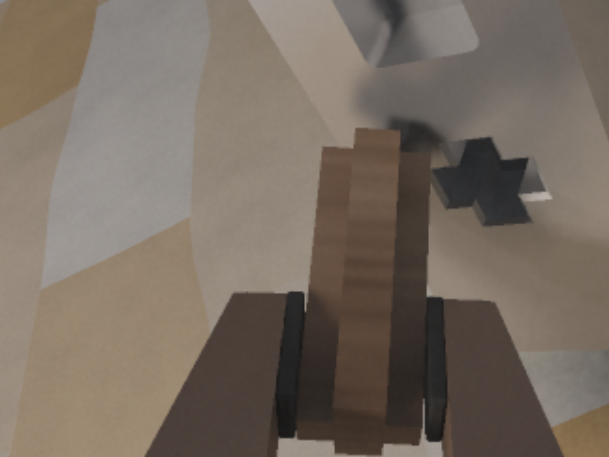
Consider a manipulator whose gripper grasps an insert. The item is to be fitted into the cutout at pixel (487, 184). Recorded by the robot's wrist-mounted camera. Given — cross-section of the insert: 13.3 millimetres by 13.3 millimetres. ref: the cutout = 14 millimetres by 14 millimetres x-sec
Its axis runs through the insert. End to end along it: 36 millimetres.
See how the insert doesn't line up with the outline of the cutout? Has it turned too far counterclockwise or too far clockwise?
clockwise
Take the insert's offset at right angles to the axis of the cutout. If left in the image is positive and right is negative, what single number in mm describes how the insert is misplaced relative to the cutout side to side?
+14.0 mm
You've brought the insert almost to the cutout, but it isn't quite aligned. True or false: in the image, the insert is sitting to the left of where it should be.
True
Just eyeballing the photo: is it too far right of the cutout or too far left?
It's too far left.
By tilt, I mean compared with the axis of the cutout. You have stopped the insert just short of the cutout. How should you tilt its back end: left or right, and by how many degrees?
Left, 15°
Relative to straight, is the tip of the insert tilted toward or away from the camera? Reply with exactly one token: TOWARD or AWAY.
TOWARD
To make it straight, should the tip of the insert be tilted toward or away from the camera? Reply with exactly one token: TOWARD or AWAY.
AWAY
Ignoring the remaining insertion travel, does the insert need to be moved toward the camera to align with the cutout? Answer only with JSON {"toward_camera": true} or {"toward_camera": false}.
{"toward_camera": false}
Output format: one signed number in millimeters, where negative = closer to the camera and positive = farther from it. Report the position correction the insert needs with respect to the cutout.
0.8
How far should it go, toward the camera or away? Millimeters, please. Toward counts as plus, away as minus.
-0.8 mm
